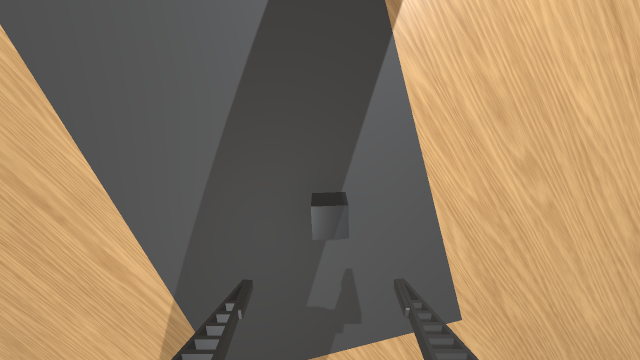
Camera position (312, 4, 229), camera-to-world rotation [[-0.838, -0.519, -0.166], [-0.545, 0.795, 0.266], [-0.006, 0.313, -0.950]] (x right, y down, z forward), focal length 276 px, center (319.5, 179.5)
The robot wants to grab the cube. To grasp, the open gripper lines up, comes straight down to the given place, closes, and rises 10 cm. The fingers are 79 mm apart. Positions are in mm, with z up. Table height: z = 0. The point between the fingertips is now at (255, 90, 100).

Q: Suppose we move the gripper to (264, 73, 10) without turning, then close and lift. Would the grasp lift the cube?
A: No

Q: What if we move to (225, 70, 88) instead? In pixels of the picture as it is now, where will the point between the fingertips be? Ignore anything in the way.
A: (383, 268)

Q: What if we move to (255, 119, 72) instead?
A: (300, 284)

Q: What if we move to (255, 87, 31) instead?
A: (325, 222)

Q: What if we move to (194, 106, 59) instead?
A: (378, 298)
